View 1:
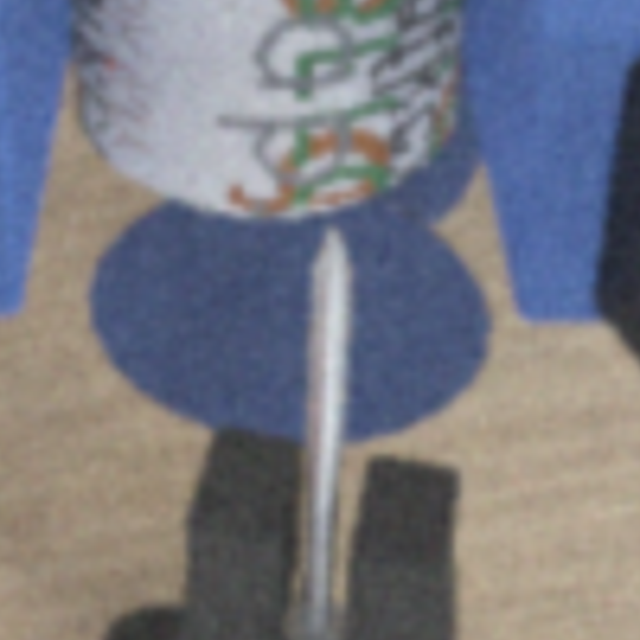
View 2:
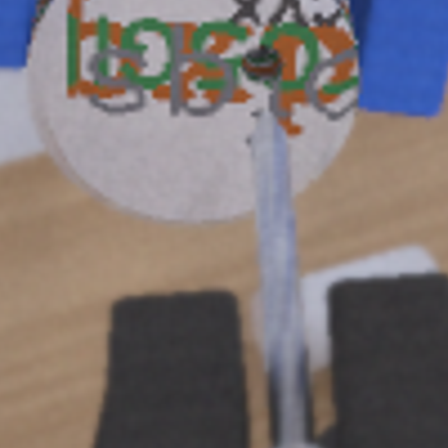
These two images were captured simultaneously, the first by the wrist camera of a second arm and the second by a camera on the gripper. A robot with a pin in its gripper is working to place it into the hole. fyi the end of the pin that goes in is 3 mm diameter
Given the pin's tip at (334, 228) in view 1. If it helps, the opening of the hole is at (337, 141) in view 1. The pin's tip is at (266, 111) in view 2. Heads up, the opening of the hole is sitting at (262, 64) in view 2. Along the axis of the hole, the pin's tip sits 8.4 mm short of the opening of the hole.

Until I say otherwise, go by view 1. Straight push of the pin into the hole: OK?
Yes. It's lined up and straight, so push it straight in.
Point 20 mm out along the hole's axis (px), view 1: (328, 339)
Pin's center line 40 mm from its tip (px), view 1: (318, 575)
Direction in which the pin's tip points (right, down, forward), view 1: [0.01, -0.88, -0.47]
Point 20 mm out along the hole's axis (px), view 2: (271, 185)
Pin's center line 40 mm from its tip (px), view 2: (291, 419)
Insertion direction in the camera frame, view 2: [-0.04, -0.44, 0.90]
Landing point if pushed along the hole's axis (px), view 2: (263, 64)
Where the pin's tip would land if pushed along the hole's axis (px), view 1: (337, 141)
